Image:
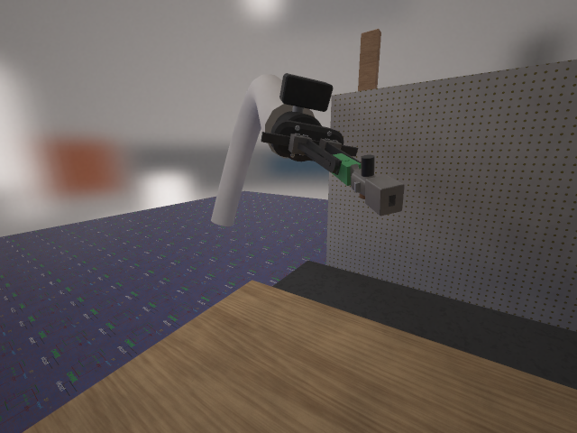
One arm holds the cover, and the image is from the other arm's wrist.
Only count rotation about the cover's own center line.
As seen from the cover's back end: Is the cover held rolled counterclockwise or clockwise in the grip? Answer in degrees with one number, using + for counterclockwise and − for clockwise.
-18.5
